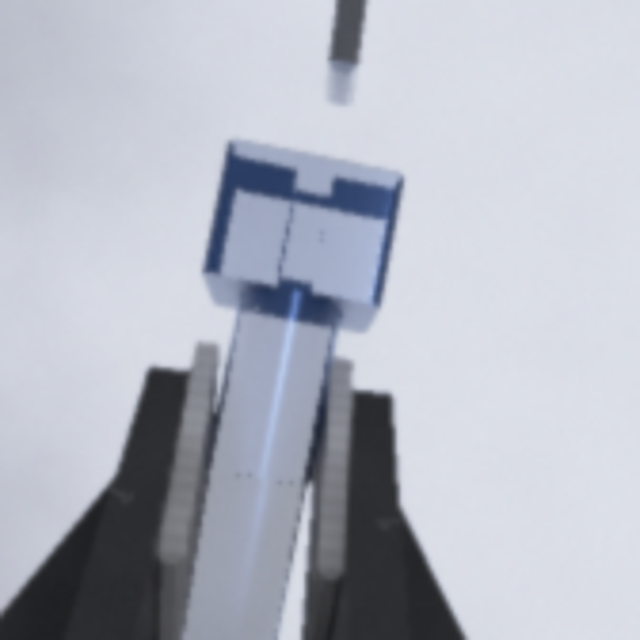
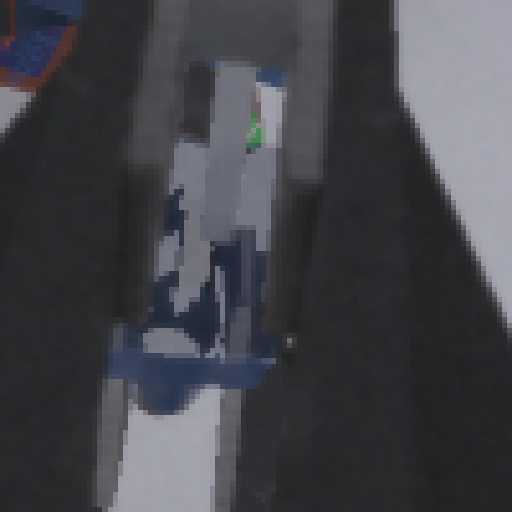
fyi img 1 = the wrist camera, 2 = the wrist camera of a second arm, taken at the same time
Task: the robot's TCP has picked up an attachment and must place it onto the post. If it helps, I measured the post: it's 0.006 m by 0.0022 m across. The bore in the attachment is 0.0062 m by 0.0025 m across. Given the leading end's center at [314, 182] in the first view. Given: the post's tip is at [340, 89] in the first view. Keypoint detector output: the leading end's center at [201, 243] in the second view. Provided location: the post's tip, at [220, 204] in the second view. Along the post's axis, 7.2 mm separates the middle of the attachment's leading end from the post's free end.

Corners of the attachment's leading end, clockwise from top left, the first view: [227, 134], [407, 171], [386, 222], [236, 191]
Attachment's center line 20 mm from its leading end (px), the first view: [262, 457]
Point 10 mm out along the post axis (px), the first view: [323, 217]
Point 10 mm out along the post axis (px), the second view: [211, 271]
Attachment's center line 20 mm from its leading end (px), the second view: [179, 315]
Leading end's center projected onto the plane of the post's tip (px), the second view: [206, 193]
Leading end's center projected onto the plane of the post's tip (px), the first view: [326, 92]

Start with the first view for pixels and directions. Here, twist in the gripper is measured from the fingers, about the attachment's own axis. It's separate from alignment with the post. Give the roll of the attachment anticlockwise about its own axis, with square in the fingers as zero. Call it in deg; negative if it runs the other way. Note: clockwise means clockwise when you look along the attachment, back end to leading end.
1

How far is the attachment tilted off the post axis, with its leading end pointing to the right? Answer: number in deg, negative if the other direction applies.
3

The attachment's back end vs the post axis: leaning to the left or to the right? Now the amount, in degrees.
3° left

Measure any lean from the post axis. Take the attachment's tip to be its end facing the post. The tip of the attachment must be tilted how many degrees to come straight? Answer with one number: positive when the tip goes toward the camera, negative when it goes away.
-10°

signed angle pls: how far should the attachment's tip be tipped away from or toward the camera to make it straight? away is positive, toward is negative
+10°

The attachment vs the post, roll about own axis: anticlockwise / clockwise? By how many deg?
1° clockwise

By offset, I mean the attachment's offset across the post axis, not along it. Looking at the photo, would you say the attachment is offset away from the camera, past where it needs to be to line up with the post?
Yes

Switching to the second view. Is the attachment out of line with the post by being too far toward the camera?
No

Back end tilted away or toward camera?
away

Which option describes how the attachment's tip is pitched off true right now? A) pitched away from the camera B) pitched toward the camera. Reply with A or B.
B
